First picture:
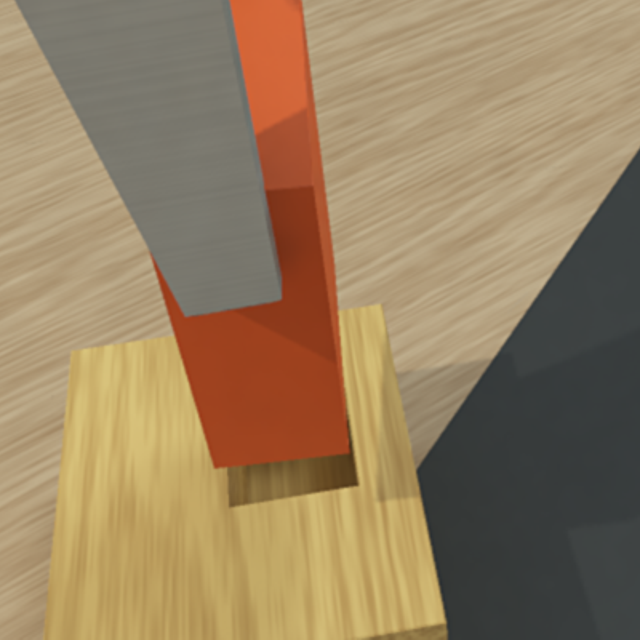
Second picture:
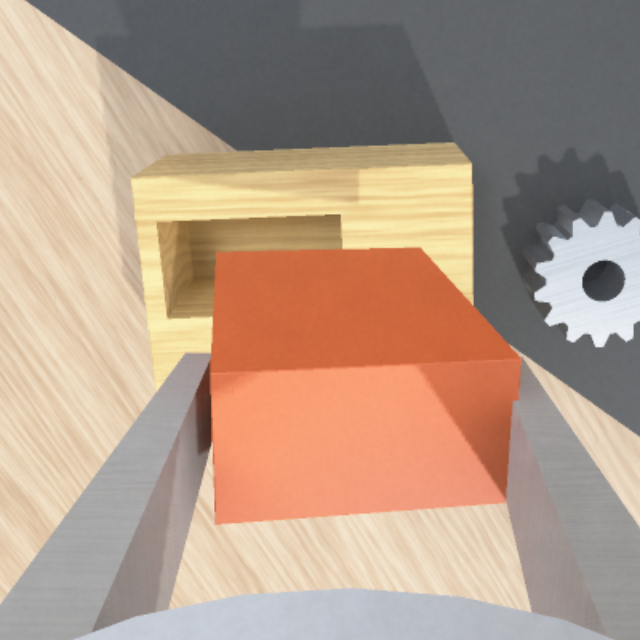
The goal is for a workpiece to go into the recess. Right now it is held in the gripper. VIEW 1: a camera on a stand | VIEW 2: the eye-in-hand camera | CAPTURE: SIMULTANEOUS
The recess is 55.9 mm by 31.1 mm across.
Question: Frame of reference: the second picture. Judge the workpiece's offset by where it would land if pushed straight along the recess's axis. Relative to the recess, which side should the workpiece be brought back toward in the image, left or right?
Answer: Left
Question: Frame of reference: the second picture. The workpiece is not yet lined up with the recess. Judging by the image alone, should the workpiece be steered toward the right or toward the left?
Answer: Toward the left
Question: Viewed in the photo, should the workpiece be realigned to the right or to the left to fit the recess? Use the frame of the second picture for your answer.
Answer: Left
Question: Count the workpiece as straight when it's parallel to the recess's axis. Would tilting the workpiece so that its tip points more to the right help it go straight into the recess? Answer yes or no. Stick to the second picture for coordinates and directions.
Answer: yes
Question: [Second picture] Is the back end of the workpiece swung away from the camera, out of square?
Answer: No
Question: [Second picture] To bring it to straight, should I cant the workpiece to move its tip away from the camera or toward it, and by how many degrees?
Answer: Tip toward the camera, 3°
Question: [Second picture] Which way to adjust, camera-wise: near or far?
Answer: Far.
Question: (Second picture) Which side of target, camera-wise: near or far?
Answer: Near.
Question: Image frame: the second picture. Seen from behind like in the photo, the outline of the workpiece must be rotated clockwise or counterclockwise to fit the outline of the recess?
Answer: counterclockwise
